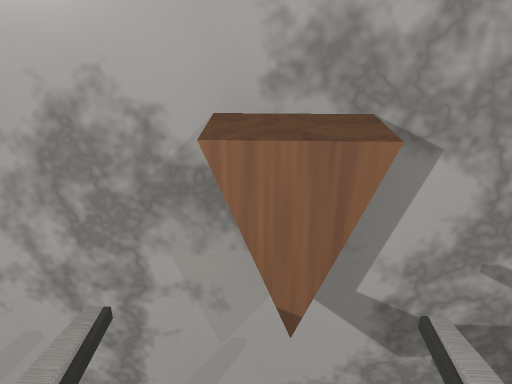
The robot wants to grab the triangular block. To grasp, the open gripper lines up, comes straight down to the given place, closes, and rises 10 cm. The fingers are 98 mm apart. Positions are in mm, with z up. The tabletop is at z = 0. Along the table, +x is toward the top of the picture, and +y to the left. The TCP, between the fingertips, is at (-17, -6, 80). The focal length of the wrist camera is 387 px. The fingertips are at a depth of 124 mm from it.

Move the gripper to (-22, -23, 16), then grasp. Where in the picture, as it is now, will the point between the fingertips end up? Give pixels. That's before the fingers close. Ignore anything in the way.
(302, 231)

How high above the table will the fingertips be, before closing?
16 mm

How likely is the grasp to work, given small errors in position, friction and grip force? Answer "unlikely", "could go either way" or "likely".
likely

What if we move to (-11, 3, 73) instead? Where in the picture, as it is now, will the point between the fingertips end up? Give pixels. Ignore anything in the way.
(237, 285)

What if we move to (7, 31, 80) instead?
(139, 248)

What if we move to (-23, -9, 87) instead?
(271, 347)

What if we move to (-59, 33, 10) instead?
(192, 283)
